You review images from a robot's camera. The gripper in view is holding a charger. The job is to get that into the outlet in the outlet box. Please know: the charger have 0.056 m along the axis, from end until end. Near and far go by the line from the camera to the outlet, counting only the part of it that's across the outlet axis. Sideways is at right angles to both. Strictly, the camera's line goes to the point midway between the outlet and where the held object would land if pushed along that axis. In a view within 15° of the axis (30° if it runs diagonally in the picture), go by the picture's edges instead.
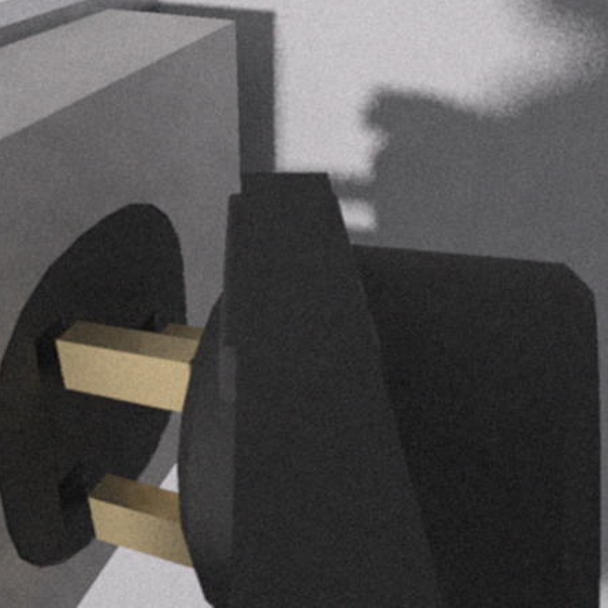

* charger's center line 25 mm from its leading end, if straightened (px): (302, 444)

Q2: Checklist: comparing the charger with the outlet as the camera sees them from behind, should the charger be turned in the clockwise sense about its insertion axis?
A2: No

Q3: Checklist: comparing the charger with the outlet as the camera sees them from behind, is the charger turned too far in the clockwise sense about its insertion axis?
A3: Yes

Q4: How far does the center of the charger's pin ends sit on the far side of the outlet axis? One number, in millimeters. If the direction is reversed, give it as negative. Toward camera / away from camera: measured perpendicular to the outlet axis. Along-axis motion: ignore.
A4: 0
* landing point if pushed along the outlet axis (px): (110, 377)
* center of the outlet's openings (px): (109, 376)

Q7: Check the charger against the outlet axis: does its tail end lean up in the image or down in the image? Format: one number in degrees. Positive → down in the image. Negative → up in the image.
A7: -6.3
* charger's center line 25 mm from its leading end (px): (304, 418)
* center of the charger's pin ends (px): (126, 383)
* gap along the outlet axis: 3 mm
